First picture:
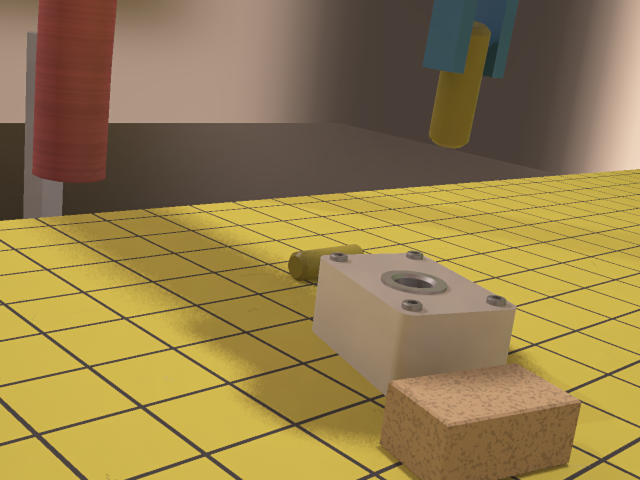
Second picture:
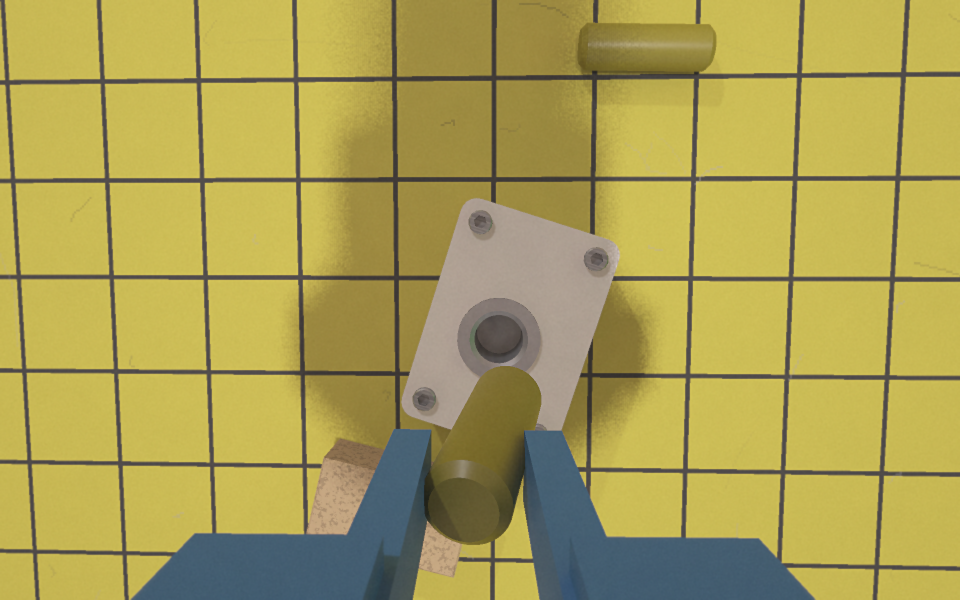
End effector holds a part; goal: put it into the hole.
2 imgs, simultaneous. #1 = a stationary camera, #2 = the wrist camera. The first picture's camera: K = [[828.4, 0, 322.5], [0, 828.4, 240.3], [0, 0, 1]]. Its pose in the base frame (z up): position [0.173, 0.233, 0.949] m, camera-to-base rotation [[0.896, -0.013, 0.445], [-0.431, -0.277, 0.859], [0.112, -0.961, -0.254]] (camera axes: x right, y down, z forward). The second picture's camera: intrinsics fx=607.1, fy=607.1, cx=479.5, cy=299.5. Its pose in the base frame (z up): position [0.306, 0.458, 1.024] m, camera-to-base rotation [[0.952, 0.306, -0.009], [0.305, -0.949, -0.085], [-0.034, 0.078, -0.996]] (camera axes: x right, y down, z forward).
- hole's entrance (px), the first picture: x=414, y=280
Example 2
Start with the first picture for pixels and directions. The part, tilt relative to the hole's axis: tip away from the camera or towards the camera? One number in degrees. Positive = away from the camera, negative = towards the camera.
+14
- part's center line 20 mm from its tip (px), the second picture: x=487, y=449
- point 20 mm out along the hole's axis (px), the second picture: x=498, y=353
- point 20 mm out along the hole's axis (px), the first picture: x=423, y=218
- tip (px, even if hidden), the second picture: x=508, y=394
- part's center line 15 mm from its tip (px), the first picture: x=457, y=93
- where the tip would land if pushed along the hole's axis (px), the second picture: x=506, y=353
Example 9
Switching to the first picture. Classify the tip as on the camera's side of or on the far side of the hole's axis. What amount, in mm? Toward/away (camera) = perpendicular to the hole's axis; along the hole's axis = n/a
0.5 mm to the camera's side
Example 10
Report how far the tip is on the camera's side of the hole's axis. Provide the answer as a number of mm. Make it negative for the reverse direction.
+0.5
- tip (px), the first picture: x=447, y=142
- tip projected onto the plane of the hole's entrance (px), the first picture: x=426, y=282
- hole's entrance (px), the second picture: x=498, y=339
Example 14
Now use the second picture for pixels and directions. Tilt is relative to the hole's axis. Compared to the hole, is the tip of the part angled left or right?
Right.
